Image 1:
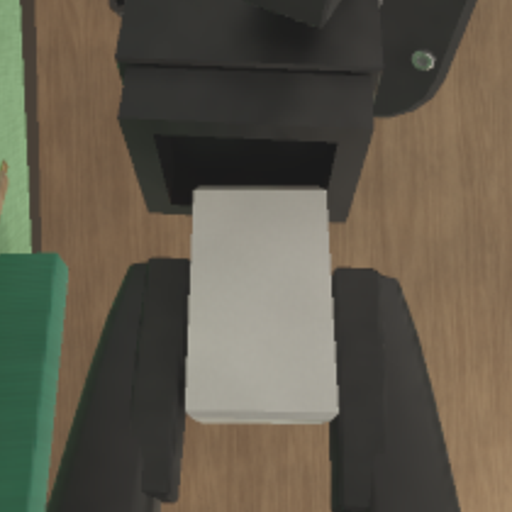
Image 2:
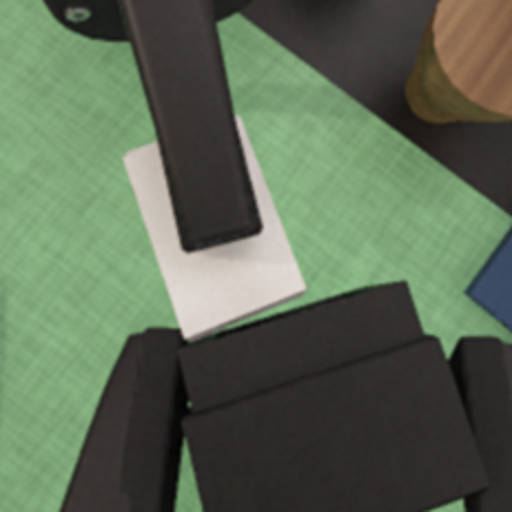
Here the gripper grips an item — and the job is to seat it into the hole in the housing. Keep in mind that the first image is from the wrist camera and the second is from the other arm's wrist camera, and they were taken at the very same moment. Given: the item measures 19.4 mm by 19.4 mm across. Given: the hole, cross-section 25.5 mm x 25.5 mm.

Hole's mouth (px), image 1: (245, 176)
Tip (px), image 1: (259, 204)
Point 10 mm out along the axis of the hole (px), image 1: (242, 240)
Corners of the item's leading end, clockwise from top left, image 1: (200, 186), (319, 187), (311, 220), (206, 220)
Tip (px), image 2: (246, 314)
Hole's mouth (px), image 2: (286, 313)
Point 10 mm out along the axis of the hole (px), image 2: (269, 255)
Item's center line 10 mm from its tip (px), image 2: (225, 256)
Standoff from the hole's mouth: 0.17 cm
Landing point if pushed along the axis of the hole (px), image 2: (249, 325)
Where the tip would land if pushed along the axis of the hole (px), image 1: (259, 194)
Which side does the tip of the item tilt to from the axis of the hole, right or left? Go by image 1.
Left
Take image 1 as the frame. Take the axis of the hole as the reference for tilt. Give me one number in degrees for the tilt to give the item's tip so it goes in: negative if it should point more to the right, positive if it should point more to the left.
-3°
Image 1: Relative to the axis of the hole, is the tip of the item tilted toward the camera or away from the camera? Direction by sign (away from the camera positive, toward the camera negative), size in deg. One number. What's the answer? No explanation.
-5
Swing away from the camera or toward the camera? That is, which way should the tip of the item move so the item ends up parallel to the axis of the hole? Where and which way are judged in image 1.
Away
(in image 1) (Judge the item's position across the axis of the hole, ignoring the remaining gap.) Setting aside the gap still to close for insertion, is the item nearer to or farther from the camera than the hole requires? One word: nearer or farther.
farther
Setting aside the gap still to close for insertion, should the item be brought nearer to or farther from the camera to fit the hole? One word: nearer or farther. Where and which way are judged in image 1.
nearer
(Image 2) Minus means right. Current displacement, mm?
6.4 mm
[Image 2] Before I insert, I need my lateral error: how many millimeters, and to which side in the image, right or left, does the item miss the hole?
6.4 mm, left
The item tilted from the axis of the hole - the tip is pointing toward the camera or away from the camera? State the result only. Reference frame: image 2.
Away
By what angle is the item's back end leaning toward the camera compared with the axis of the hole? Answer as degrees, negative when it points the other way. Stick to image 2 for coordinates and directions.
+3
